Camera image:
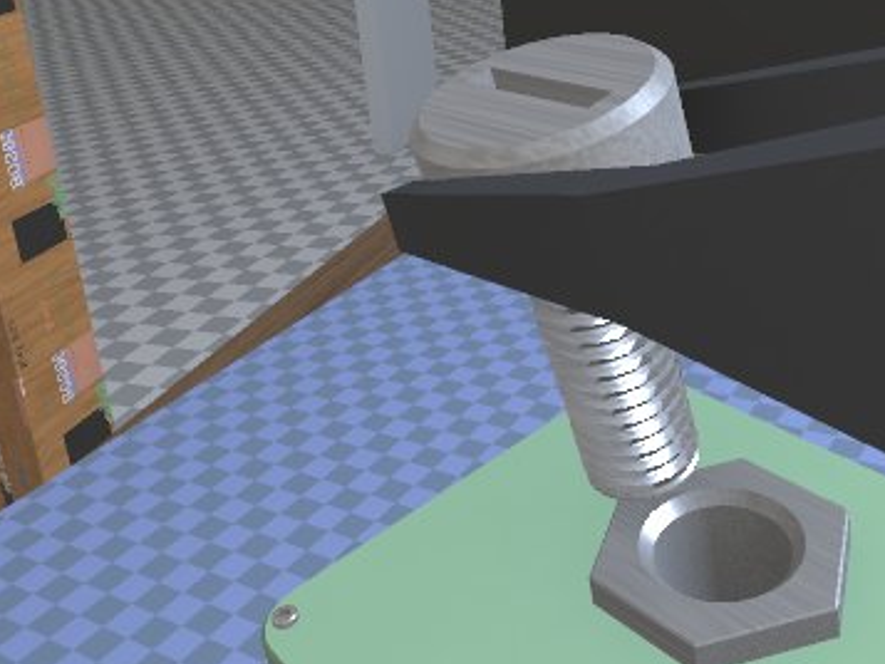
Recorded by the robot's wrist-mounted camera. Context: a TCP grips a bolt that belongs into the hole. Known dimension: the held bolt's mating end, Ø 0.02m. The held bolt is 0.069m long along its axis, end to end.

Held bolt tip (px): (642, 460)
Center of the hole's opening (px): (720, 541)
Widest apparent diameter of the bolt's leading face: 110 px
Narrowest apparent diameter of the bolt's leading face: 75 px
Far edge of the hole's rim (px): (713, 496)
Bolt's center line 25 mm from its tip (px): (608, 340)
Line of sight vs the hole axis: 49°
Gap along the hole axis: 4.1 mm
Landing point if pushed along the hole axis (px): (645, 480)
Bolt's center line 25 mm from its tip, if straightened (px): (625, 330)

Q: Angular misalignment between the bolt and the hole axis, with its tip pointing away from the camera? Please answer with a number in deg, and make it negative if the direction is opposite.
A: 5

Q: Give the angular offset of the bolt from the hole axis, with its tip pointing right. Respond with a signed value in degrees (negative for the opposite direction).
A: 6

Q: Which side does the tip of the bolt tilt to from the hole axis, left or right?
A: Right

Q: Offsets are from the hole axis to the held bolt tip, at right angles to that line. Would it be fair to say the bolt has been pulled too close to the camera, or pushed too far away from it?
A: pushed

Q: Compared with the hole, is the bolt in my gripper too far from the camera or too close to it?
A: It's too far from the camera.
